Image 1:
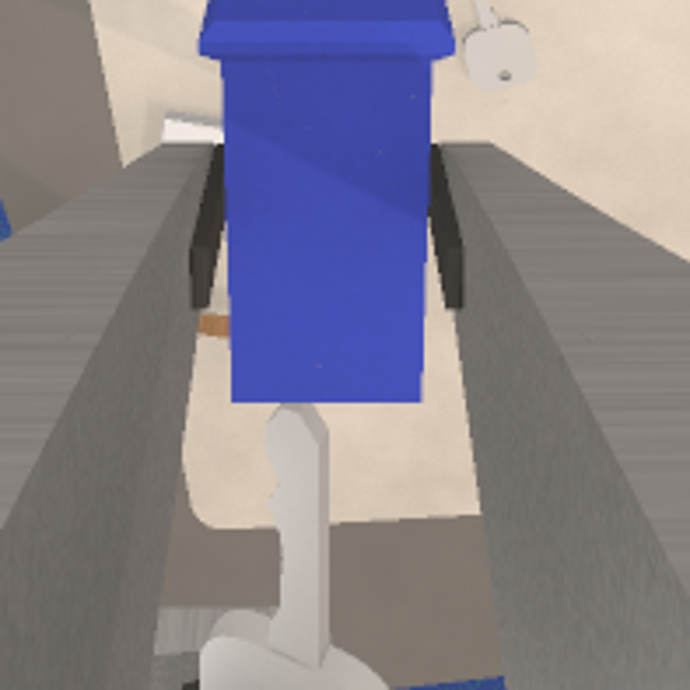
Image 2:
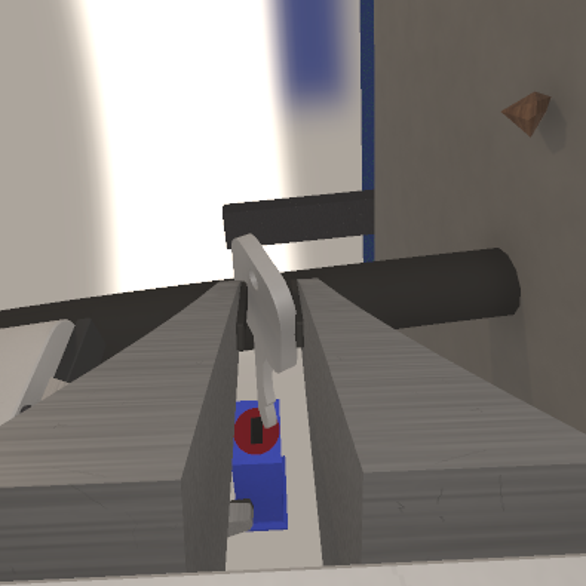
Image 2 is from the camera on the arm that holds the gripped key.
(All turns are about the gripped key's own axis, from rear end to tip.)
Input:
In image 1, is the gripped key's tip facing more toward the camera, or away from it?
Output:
Toward
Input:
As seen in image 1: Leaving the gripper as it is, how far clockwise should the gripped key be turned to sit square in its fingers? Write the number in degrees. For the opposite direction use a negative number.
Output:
-25
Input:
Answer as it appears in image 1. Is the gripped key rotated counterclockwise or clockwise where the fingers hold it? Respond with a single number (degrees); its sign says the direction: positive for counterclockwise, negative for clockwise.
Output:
-25
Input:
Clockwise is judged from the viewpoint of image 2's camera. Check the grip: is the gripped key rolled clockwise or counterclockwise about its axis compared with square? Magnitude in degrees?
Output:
Counterclockwise, 25°
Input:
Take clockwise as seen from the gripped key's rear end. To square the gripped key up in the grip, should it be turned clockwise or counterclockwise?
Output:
Clockwise
